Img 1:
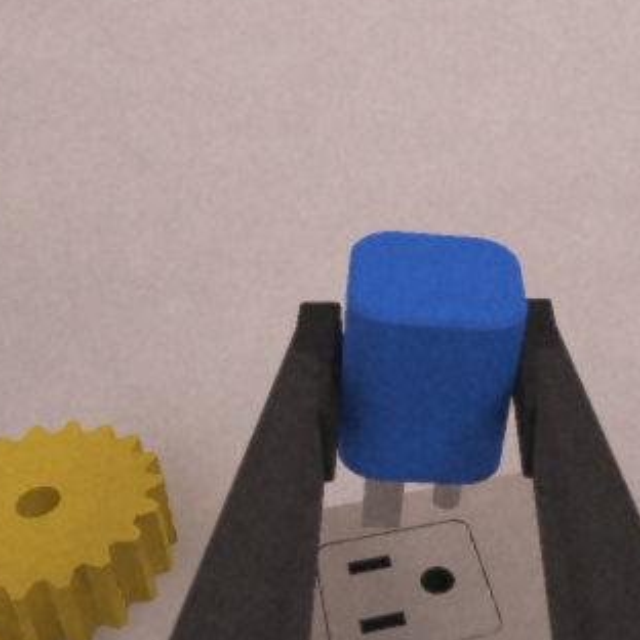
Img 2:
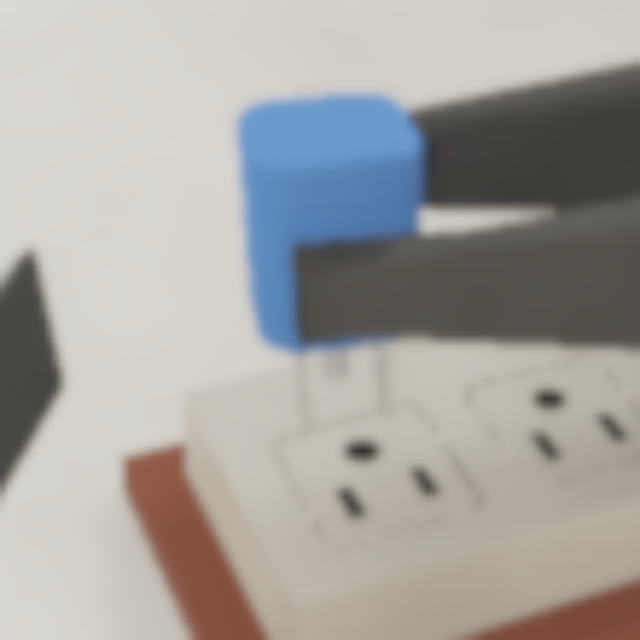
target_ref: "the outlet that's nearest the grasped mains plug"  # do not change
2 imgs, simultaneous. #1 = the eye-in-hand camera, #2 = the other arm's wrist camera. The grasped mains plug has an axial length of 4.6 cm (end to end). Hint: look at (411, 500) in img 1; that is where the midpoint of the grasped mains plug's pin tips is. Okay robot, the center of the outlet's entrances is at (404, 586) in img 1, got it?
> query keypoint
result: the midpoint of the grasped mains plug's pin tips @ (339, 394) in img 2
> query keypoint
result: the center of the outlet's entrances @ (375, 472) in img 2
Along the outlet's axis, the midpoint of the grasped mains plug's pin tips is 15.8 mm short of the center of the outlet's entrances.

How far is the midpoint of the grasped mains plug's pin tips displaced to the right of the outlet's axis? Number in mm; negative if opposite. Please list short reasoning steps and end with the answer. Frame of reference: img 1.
Tip at (411, 500), outlet at (404, 586)
Gap along the axis ≈ 15.8 mm
Pushed straight in, it lands at (413, 562)
Its miss has a component of 9.6 px right
Scale that way ≈ 5.64 px/mm
Offset = 9.6 / 5.64 = 1.7 mm
Final answer: 1.7
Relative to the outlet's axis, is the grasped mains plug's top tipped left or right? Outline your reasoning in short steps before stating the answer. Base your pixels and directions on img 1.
Tip at (411, 500)
30 mm back along its center line: (427, 359)
If it were straight, that would be at (407, 361)
The difference has a component of 20.5 px right
At about 6.5 px/mm, that's 20.5 / 6.5 = 3.2 mm
Its top leans asin(3.2 / 30) = 6° that way, so its tip points left
Final answer: Right
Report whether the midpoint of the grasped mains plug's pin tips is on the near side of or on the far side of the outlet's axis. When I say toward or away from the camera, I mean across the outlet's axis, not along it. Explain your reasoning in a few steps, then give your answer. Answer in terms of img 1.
Img 1: tip at (411, 500), outlet at (404, 586)
Img 2: tip at (339, 394), outlet at (375, 472)
Let g be the gap along the axis, d the offset away from img 1's camera, and s the offset to the right in img 1
s ≈ 1.7 mm
In img 1 it looks 14.2 mm out along the axis: 0.63 g + 0.77 d - 0.01 s = 14.2
In img 2 it looks 12.3 mm out along the axis: 0.76 g - 0.14 d + 0.64 s = 12.3
Solving: g = 15.8 mm, d = 5.6 mm
Final answer: Far side
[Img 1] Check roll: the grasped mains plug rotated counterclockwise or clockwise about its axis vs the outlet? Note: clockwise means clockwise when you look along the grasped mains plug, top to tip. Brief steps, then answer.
Across its tip, its midline runs from (363, 497) to (459, 502)
Matched to the outlet, that would run from (364, 505) to (457, 495)
So it's rolled about 12° clockwise
Final answer: Clockwise
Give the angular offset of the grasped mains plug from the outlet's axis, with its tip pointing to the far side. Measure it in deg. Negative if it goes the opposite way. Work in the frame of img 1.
-1
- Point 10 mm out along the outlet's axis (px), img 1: (403, 548)
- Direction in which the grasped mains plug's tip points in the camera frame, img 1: [-0.11, 0.84, 0.54]
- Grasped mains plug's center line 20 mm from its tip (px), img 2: (334, 282)
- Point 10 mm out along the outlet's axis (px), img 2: (376, 424)
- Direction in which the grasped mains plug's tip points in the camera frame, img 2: [-0.02, 0.89, 0.45]
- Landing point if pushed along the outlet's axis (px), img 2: (340, 470)
